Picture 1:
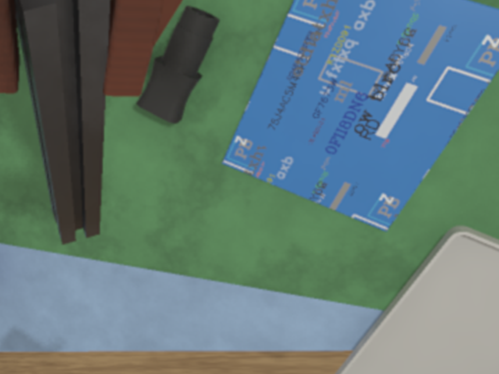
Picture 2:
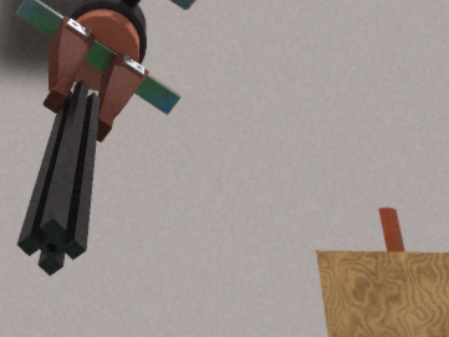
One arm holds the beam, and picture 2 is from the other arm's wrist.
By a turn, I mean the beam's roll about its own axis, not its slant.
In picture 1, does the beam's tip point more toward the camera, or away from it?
away

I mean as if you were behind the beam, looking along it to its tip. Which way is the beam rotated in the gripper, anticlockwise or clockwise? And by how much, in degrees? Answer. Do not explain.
16° anticlockwise

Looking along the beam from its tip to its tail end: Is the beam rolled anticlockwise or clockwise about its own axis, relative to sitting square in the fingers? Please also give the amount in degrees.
16° clockwise
